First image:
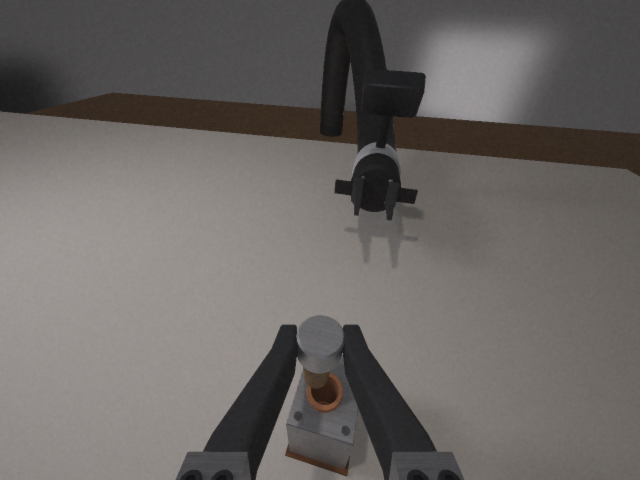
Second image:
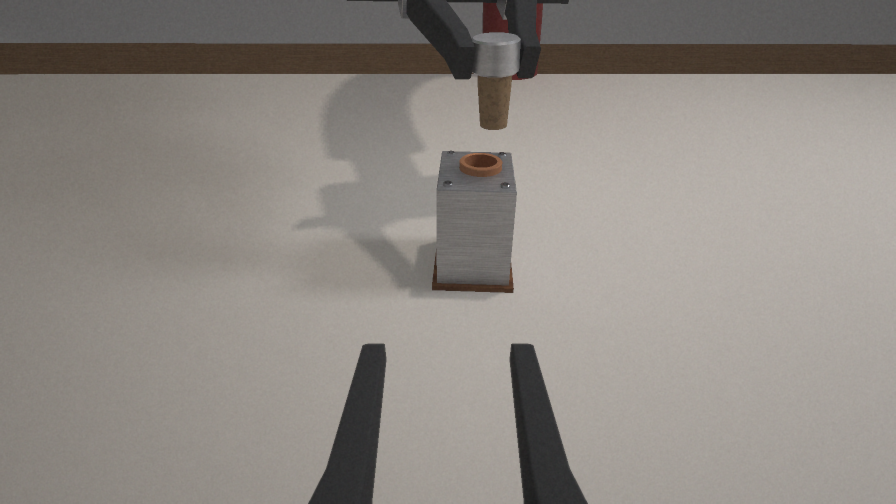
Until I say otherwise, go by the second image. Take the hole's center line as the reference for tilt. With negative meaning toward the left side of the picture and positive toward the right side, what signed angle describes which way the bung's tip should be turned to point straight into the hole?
-2°
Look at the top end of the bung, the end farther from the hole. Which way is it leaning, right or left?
Left
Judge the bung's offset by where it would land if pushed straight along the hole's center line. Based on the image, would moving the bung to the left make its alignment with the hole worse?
No
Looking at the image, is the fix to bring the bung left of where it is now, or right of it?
The fix is to bring it left.
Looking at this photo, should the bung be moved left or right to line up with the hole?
It should be moved left.
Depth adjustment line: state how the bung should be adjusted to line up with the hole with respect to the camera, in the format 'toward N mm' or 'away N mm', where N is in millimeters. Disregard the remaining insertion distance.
toward 1.9 mm
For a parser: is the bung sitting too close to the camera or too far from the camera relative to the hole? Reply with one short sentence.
It is too far from the camera.
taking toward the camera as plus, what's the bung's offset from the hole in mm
-1.9 mm
